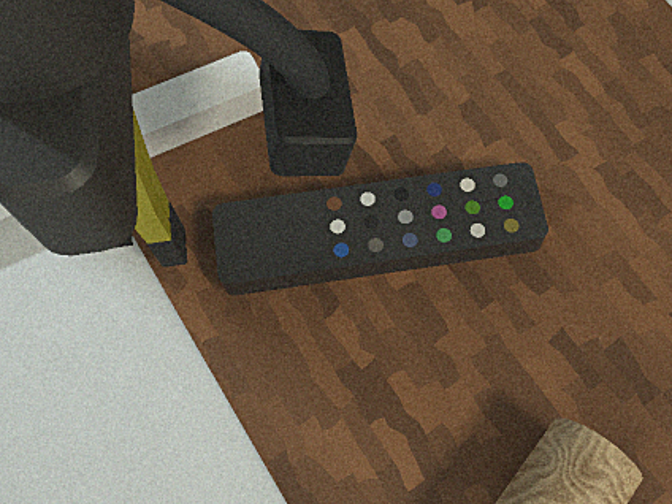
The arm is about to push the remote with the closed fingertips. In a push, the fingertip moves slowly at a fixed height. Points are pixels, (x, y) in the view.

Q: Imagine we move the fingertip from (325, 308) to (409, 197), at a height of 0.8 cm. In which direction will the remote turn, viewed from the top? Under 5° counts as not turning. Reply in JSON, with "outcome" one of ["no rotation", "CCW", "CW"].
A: {"outcome": "no rotation"}
